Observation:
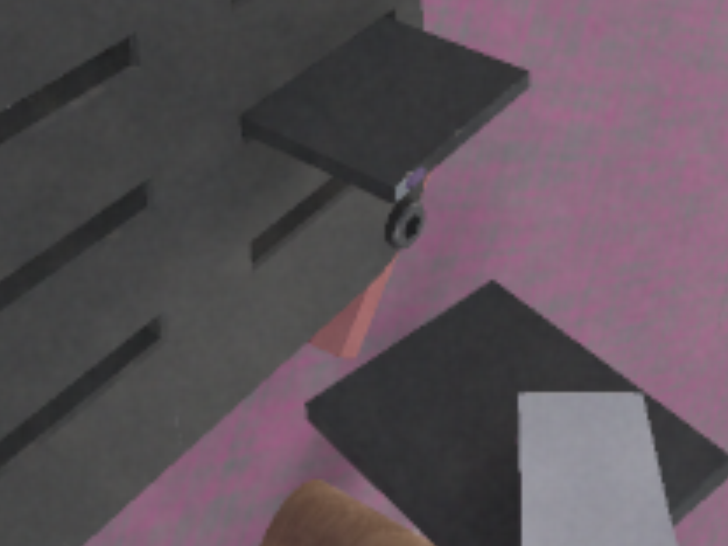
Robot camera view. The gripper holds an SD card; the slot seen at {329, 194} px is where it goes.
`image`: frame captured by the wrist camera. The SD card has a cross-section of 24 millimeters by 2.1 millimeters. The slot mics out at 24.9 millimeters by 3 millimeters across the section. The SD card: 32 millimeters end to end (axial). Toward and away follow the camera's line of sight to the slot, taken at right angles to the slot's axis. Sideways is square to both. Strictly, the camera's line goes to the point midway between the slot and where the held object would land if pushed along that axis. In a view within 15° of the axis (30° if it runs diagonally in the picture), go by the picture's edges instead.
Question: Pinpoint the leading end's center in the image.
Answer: (402, 345)
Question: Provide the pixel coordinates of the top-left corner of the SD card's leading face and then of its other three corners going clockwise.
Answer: (303, 401), (491, 278), (492, 294), (305, 418)
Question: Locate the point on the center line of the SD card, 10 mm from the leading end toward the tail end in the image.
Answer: (468, 401)
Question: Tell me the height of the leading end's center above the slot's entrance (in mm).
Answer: 20
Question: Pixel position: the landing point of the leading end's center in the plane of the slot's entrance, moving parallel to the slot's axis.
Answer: (256, 265)
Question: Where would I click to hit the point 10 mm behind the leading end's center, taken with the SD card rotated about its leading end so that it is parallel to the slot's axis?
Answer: (485, 389)
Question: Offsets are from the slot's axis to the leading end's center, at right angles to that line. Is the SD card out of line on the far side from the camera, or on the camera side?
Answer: On the camera side, 7 mm.
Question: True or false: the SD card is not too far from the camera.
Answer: True
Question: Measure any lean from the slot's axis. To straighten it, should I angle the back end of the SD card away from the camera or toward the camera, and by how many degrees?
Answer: Away from the camera, 11 degrees
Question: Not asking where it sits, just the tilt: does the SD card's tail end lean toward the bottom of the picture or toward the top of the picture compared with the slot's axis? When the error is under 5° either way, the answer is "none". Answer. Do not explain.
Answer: down
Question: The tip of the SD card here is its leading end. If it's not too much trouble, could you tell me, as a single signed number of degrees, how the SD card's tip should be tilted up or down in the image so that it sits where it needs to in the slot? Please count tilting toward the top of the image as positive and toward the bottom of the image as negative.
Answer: -9°
